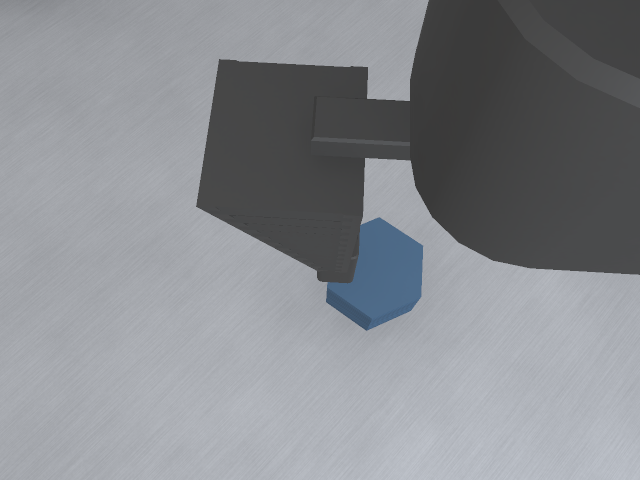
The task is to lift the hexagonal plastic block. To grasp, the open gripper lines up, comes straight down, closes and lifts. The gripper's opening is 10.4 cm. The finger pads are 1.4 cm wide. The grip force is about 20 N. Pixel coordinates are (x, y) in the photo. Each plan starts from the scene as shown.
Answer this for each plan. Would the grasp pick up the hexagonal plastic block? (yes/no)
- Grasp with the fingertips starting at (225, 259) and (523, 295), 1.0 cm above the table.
yes
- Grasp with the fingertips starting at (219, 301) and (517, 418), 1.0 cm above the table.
no
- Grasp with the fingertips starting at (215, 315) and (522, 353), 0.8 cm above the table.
no
